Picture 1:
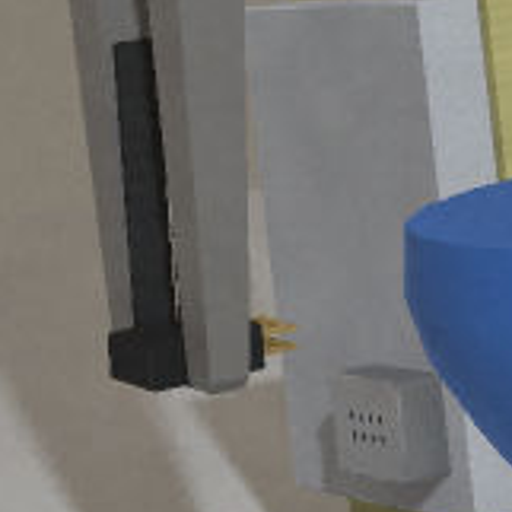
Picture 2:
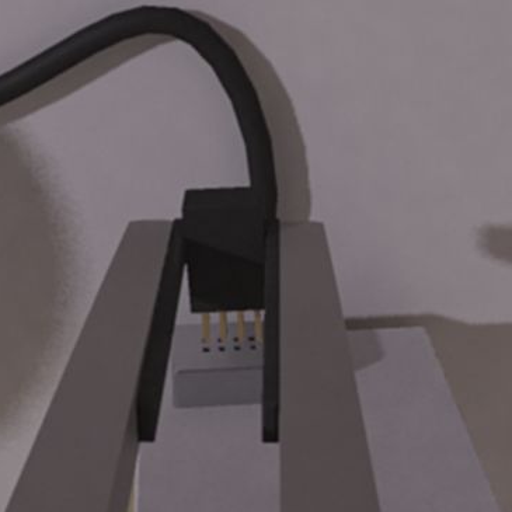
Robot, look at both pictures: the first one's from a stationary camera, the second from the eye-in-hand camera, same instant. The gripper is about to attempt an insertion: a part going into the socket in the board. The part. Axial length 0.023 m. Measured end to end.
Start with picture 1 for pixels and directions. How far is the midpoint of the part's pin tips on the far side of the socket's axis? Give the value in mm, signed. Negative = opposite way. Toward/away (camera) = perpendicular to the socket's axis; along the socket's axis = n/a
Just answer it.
-3
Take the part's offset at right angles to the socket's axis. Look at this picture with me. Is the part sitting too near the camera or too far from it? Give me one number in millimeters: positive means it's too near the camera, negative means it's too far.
+3 mm
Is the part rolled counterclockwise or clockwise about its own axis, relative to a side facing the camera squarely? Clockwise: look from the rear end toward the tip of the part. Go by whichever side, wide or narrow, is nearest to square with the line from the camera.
clockwise
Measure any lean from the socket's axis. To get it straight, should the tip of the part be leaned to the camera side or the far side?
Lean it 3° to the camera side.
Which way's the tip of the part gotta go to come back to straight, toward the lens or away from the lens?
Toward
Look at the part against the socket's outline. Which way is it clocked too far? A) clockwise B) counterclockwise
A
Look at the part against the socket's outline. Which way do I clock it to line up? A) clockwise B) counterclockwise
B
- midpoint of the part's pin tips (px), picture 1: [280, 331]
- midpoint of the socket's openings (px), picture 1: [366, 428]
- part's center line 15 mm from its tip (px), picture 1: [182, 351]
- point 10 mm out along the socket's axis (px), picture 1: [301, 442]
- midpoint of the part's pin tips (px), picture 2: [233, 336]
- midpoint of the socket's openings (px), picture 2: [229, 344]
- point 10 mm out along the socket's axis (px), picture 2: [229, 290]
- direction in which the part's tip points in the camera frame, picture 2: [0.05, 0.94, 0.33]
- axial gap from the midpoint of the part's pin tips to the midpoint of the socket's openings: 11 mm
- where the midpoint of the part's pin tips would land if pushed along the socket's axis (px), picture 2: [233, 400]
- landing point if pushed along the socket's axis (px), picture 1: [354, 317]
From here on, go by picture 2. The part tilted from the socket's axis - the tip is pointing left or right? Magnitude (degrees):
3° right
